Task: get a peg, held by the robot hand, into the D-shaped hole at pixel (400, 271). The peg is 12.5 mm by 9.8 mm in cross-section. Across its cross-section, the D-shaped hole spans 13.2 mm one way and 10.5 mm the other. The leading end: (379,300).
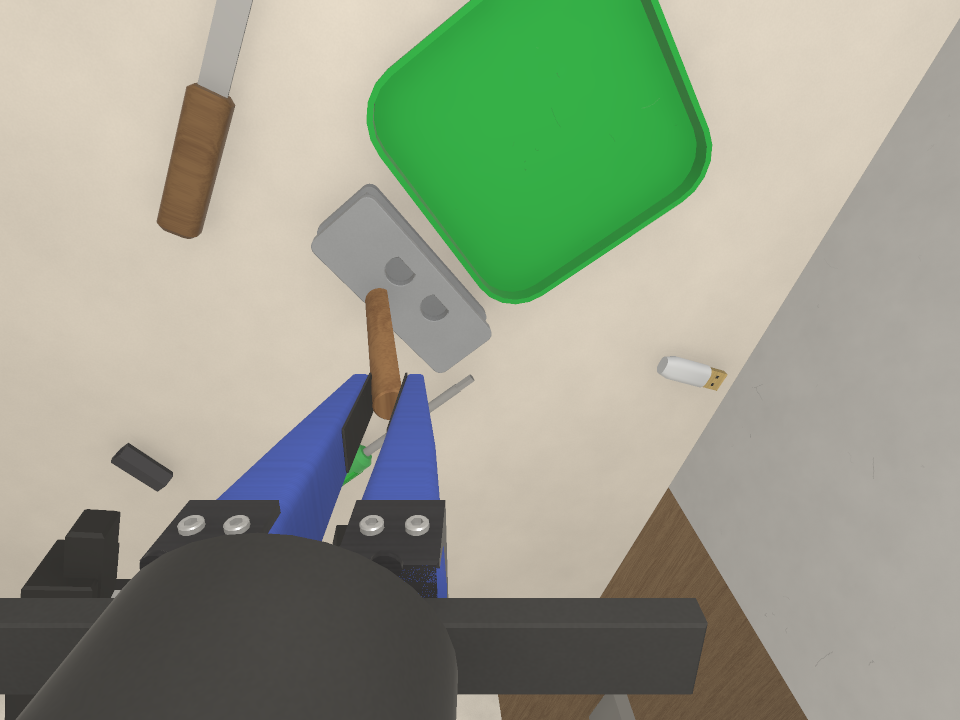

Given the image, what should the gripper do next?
Tilt the peg's rear end 5° left and 2° closer to the camera, pivoting on its leading end. Turn it 38° counterclockwise, as seen from its rear end. Shift the peg 8.4 mm right and 12.0 mm closer to the camera. Then guide it straight in.
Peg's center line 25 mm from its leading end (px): (383,328)
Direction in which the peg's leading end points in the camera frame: [-0.21, -0.55, 0.81]
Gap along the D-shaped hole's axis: 5.2 mm
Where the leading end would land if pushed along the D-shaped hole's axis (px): (380,295)
